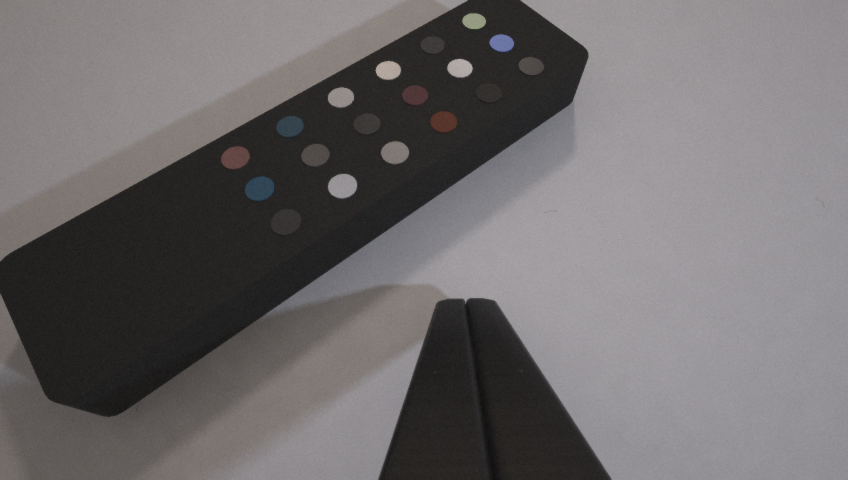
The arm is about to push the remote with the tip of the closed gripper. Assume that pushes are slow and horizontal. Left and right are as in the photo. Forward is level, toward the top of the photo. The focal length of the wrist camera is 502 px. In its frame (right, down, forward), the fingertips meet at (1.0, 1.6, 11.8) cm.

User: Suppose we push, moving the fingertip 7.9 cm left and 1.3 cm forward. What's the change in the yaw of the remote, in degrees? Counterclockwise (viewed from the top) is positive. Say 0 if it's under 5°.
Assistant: -19

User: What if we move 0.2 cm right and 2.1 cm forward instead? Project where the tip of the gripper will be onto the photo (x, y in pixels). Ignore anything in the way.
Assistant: (470, 228)

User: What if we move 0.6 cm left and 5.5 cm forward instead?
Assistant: (438, 125)

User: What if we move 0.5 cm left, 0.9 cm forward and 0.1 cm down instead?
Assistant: (442, 274)

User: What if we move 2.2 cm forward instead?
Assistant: (462, 224)
